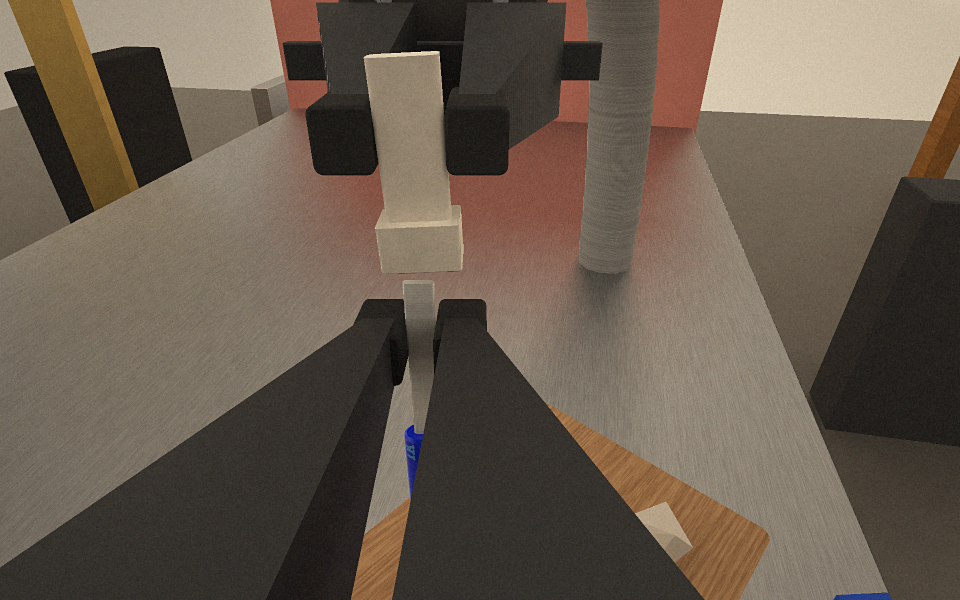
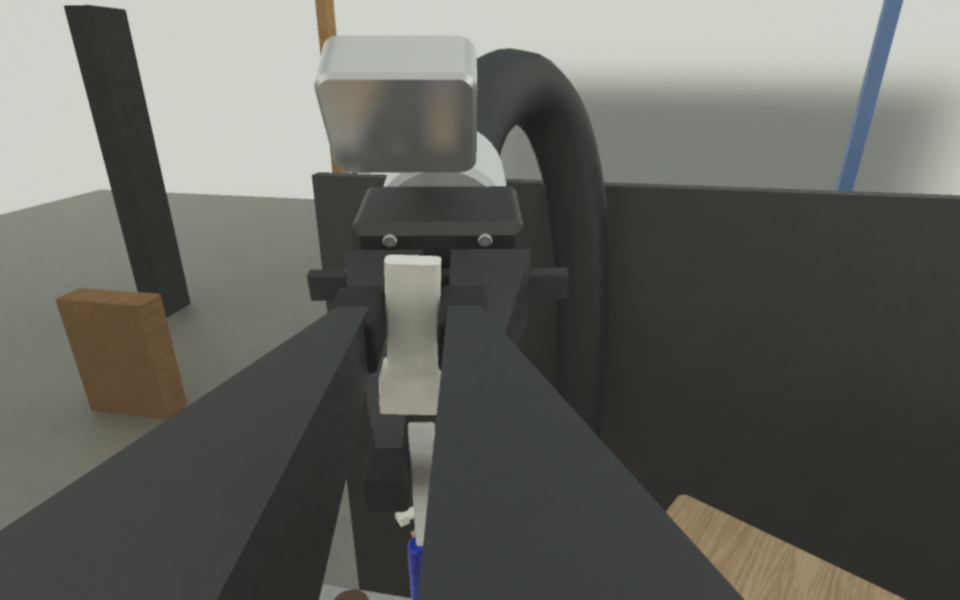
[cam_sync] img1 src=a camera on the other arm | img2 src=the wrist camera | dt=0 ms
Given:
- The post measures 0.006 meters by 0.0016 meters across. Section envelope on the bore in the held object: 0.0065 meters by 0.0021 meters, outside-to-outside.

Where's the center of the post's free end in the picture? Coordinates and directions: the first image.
(418, 281)
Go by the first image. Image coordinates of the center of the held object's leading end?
(424, 261)
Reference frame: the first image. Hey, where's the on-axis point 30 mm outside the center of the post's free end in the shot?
(407, 116)
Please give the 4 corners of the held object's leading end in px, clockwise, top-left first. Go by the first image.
(389, 251), (463, 248), (462, 272), (381, 275)
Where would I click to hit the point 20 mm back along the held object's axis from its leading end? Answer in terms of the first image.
(412, 150)
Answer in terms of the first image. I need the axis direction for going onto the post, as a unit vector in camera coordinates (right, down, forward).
[0.00, 0.86, 0.51]
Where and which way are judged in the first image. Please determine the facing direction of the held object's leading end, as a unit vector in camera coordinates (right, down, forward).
[0.05, 0.86, 0.51]
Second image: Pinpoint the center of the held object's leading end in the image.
(413, 402)
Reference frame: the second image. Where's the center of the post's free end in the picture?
(421, 424)
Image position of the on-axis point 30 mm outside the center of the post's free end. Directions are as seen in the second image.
(414, 305)
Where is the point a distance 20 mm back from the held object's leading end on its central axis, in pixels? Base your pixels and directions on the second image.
(413, 323)
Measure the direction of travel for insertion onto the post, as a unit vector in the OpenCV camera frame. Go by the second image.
[0.00, 0.90, 0.43]
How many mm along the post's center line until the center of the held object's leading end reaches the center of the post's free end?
5.0 mm
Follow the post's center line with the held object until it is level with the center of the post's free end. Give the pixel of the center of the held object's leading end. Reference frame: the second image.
(415, 420)
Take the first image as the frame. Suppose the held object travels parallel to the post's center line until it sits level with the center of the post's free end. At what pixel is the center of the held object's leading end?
(425, 285)
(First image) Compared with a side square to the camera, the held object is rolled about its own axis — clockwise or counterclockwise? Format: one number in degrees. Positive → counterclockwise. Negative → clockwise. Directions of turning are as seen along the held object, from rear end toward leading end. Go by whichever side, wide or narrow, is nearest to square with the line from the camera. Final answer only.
-8
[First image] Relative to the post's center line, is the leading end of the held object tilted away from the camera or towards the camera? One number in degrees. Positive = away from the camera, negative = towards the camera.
0
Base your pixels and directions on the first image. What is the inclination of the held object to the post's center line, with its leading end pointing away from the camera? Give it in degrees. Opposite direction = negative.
0
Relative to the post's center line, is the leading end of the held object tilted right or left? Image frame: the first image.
right
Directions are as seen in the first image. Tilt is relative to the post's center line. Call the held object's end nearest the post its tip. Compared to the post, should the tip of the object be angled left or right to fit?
Left.
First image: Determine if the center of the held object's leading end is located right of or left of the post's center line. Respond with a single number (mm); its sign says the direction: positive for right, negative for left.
1.3
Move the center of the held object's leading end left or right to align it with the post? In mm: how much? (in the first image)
1.3 mm left
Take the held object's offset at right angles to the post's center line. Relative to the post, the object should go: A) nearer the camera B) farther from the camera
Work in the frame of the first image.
B
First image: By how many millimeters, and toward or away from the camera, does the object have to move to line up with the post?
1.7 mm away from the camera.
